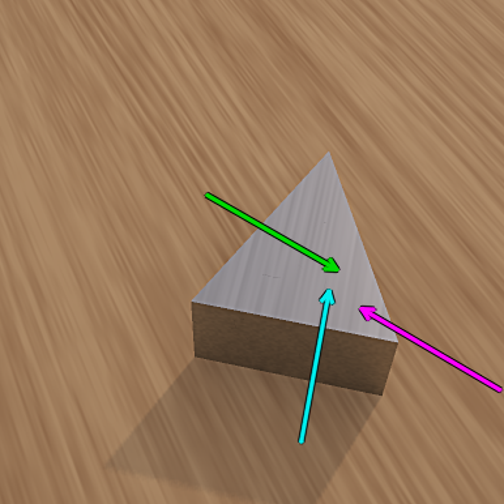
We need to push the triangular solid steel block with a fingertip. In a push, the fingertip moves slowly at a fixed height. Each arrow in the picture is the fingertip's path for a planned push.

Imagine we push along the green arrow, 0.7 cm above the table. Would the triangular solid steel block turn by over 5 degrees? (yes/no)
yes

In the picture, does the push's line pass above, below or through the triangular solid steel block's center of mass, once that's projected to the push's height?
Above it

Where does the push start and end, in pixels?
From (207, 195) to (336, 269)
